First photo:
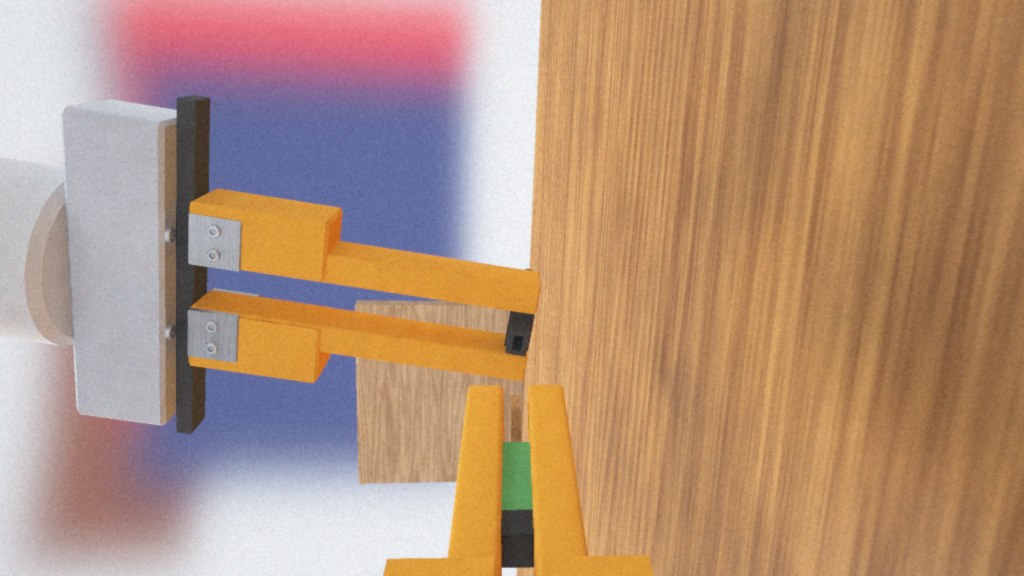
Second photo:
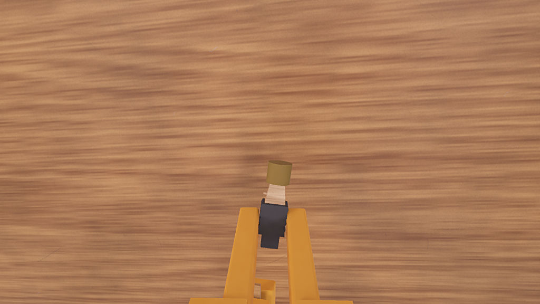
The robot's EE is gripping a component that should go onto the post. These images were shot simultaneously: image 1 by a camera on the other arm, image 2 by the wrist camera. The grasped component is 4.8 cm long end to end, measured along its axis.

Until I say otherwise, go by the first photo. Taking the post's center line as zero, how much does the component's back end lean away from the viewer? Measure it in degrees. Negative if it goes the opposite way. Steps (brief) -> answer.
Leading end at [517, 343]
20 mm back along its center line: [521, 315]
If it were straight, that would be at [516, 320]
The difference has a component of 4.8 px toward the viewer
At about 2.55 px/mm, that's 4.8 / 2.55 = 1.9 mm
Its back end leans asin(1.9 / 20) = 5° that way, so its leading end points away from the viewer
Answer: -5

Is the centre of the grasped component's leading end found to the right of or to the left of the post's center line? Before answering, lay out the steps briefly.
Leading end at [517, 343], post at [515, 402]
Gap along the axis ≈ 26.6 mm
Pushed straight on, it lands at [518, 380]
Its miss has a component of 2.7 px to the right
Scale that way ≈ 3.33 px/mm
Offset = 2.7 / 3.33 = 0.8 mm
Answer: Right

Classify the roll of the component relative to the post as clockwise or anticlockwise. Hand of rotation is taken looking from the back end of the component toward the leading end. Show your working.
Across its leading end, its midline runs from [506, 341] to [527, 345]
Matched to the post, that would run from [506, 342] to [527, 343]
So it's rolled about 10° anticlockwise
Answer: Anticlockwise

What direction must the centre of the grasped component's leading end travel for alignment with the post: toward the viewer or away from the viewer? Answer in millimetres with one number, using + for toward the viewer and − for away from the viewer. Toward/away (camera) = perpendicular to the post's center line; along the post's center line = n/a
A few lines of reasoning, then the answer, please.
The first photo: leading end at [517, 343], post at [515, 402]
The second photo: leading end at [269, 245], post at [256, 284]
Let g be the gap along the axis, d the offset away from the first photo's camera, and s the offset to the right in the first photo
s ≈ 0.8 mm
In the first photo it looks 19.4 mm out along the axis: 0.49 g - 0.87 d = 19.4
In the second photo it looks 20.0 mm out along the axis: 0.77 g + 0.15 d + 0.62 s = 20.0
Solving: g = 26.7 mm, d = -7.2 mm
Answer: -7.2

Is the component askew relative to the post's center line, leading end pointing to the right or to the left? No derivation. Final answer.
Left

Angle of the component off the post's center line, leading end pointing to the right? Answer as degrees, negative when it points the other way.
-5
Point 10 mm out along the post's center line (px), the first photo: [515, 386]
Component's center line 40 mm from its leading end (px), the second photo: [278, 177]
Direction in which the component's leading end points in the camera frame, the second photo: [-0.12, 0.96, 0.26]
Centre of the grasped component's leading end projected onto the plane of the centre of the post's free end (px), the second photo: [268, 285]

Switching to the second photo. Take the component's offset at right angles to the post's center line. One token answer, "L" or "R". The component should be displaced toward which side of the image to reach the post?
L

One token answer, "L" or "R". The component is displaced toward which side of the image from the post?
R
